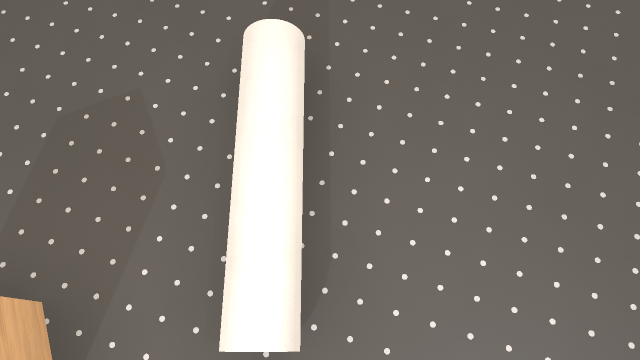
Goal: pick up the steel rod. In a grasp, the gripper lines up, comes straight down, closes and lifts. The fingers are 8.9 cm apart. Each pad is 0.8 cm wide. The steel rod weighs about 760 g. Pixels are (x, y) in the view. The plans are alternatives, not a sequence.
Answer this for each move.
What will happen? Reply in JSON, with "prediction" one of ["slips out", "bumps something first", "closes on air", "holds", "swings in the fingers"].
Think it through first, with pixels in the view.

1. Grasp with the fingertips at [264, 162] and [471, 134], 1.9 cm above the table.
Way in: a finger hits the steel rod at [261, 161].
Answer: {"prediction": "bumps something first"}

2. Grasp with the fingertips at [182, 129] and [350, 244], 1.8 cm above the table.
Way in: clear.
The fingers overlap it by 1.1 cm from their tips.
They meet a corner or a slope.
That's too steep for friction to hold.
Answer: {"prediction": "slips out"}
